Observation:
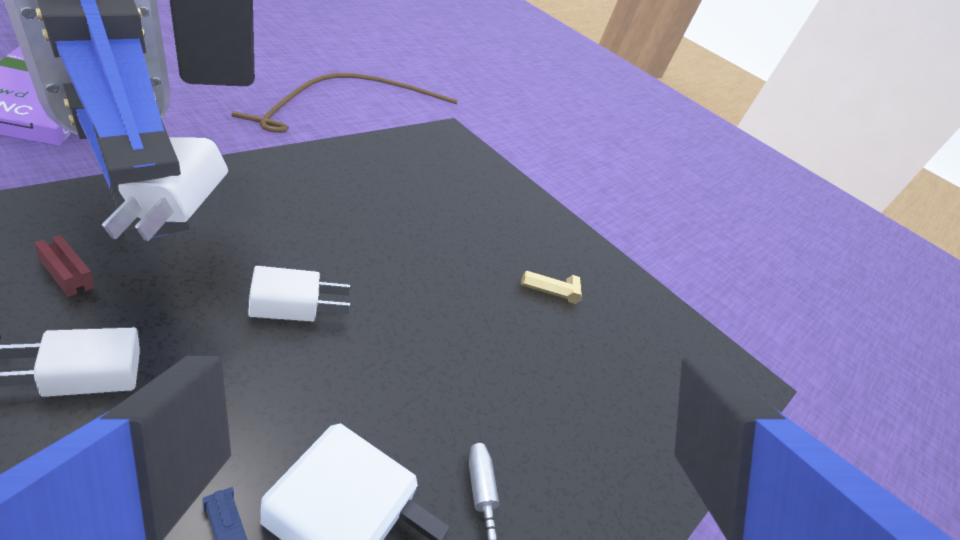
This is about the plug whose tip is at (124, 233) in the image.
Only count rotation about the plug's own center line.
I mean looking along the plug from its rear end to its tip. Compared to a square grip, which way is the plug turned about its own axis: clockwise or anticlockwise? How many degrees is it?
Clockwise, 22°
